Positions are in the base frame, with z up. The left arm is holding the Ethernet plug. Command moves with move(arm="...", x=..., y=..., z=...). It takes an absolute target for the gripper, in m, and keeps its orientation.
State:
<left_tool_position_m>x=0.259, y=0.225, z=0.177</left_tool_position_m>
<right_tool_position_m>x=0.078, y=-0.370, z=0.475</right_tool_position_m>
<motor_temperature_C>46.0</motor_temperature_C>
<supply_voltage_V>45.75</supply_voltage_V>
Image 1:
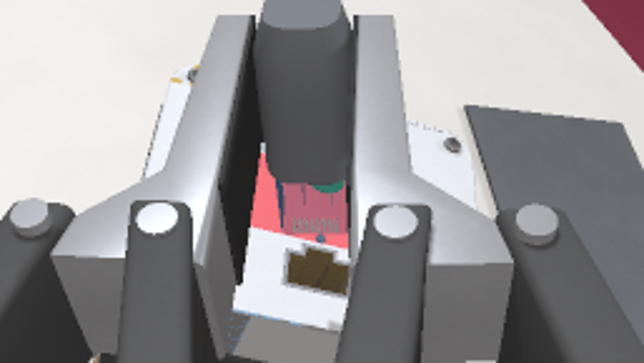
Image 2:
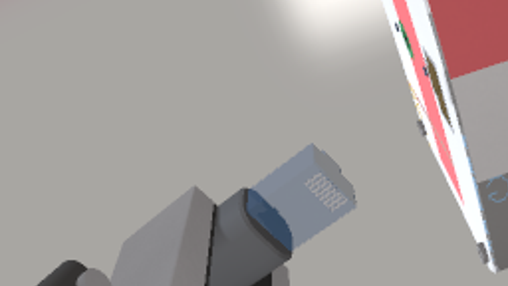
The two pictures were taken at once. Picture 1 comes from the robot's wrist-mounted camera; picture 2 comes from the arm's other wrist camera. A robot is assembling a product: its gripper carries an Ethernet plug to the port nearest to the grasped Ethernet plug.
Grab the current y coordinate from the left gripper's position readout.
0.225 m
